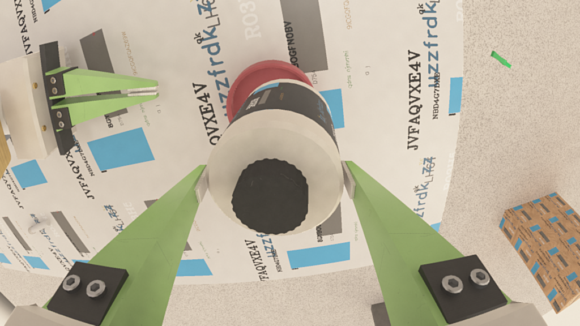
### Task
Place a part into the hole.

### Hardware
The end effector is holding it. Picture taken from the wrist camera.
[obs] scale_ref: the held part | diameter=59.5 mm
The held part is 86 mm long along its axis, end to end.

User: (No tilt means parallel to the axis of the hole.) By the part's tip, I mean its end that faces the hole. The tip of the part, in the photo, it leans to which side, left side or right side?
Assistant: right
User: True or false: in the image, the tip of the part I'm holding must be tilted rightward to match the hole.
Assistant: False
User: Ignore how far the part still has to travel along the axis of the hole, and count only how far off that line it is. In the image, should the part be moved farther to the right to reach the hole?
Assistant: No
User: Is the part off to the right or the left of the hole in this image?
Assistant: The right
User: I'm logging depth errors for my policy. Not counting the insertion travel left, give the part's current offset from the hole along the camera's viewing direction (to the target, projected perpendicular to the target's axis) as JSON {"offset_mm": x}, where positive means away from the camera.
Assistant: {"offset_mm": -3}
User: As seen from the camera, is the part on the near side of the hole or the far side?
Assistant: near
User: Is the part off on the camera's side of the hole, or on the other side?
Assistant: the camera's side
